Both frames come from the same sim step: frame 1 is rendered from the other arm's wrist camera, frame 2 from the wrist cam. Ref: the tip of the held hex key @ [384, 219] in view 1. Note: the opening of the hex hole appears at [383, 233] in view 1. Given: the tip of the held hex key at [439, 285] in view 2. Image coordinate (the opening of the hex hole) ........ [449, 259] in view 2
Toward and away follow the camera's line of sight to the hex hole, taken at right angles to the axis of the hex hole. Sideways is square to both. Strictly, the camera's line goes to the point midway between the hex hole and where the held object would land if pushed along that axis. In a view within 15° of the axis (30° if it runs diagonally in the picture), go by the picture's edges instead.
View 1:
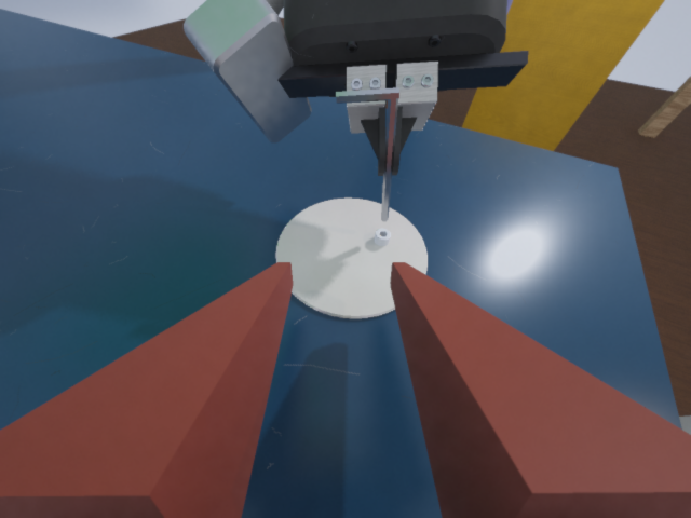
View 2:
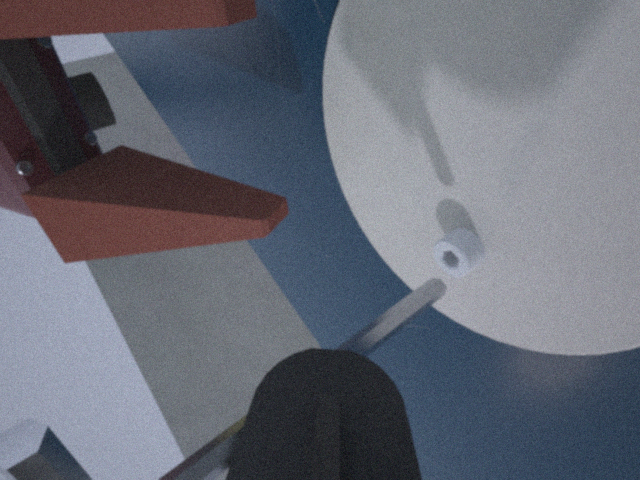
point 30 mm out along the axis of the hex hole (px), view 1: [392, 194]
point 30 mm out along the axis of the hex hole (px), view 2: [346, 332]
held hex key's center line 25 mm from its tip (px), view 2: [353, 351]
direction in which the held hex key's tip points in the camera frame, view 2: [0.76, -0.39, 0.52]
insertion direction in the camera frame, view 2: [0.79, -0.44, 0.42]
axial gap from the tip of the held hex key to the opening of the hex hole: 8.0 mm
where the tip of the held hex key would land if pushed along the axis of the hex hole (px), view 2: [463, 267]
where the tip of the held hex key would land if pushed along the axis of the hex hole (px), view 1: [382, 229]
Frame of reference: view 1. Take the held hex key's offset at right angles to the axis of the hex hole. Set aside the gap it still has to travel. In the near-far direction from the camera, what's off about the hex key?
It's too far from the camera.
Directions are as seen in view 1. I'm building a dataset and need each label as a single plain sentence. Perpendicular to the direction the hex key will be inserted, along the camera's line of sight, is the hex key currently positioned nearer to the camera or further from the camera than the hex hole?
It is positioned further from the camera.
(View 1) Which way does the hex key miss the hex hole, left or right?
left
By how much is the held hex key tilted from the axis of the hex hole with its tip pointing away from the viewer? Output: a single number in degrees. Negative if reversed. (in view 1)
-2
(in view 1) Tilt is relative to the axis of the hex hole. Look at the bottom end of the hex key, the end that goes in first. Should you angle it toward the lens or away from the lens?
away
